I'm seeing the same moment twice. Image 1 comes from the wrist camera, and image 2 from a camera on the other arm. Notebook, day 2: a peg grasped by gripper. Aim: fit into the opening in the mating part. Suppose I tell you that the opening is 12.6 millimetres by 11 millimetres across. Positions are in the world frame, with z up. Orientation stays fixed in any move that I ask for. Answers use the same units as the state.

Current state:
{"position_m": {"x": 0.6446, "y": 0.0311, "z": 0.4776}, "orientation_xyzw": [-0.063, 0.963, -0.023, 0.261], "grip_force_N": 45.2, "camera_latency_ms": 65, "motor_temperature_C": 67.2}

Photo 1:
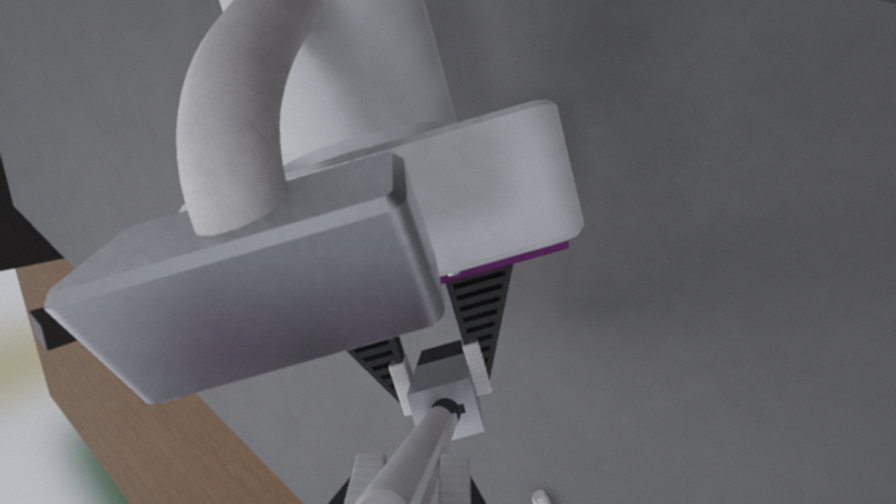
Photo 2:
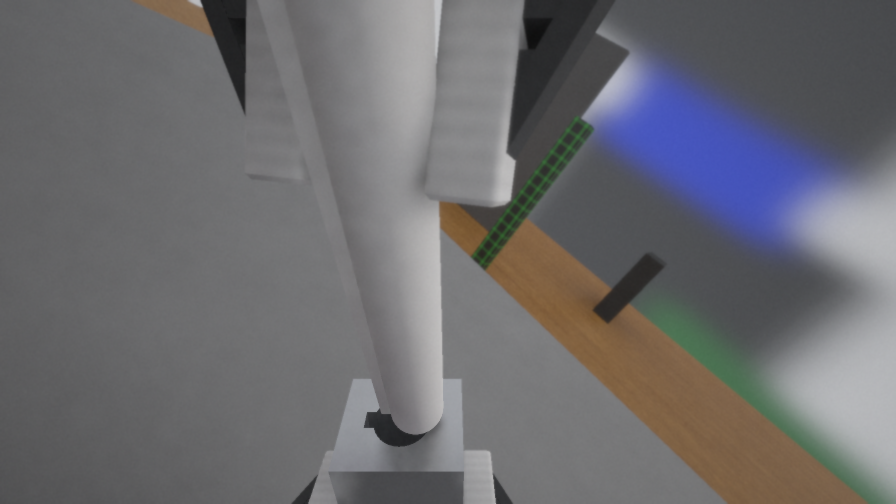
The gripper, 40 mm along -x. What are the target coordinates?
{"x": 0.6046, "y": 0.0311, "z": 0.4776}
